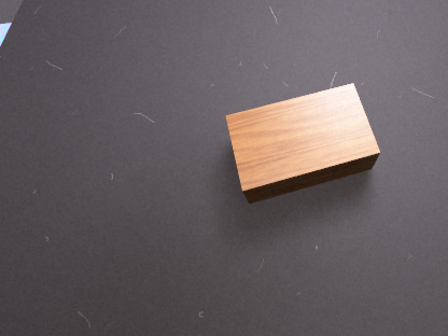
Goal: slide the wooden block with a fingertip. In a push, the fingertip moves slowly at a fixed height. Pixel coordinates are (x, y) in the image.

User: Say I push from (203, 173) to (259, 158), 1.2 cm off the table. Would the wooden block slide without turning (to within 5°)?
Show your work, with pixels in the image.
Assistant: In the image, it goes mostly right.
The center of mass is at (301, 143).
The push's line passes through the center of mass.
Pushing right, through the center of mass, slides it with almost no turn.
Answer: Yes
